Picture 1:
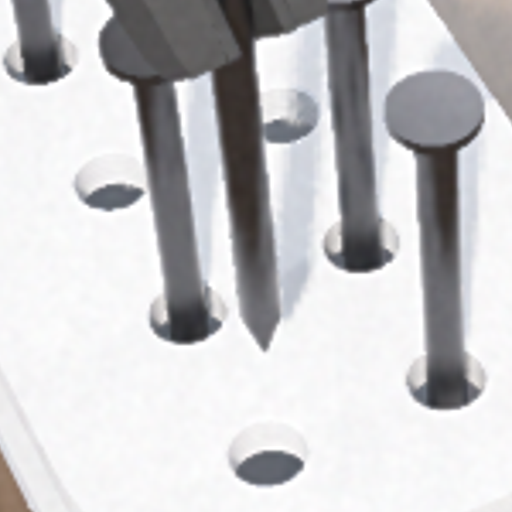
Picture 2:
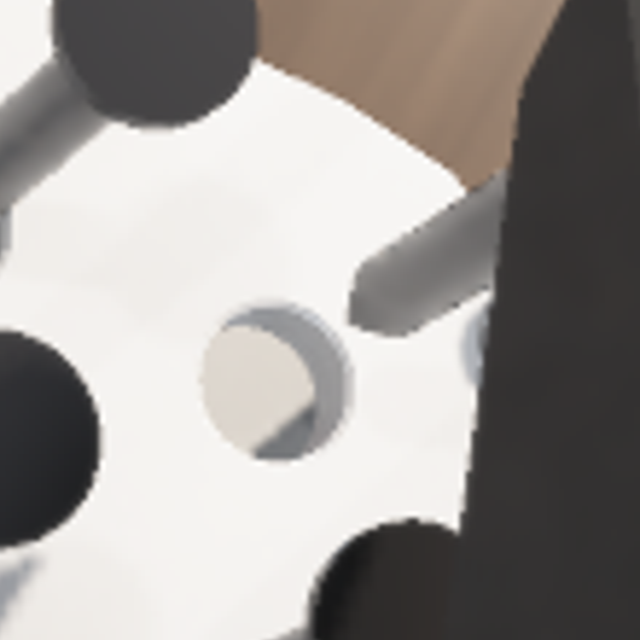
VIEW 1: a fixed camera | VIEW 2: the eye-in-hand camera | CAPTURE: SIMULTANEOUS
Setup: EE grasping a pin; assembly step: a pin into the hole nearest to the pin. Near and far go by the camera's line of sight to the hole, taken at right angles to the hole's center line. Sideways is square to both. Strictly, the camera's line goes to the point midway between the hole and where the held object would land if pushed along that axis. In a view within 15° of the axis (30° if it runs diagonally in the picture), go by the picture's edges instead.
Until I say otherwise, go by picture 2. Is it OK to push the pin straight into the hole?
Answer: Yes. It's lined up and straight, so guide it straight in.
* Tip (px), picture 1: (265, 351)
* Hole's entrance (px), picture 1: (267, 451)
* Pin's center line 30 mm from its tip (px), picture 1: (232, 59)
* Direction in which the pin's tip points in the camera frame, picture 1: [0.01, 0.61, 0.79]
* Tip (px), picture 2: (351, 320)
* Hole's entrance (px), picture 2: (275, 383)
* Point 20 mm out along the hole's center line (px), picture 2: (457, 272)
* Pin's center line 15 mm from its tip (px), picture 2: (497, 228)
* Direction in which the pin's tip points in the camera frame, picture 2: [-0.27, 0.34, 0.90]
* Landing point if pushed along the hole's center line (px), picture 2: (254, 380)
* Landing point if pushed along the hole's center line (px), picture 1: (276, 444)
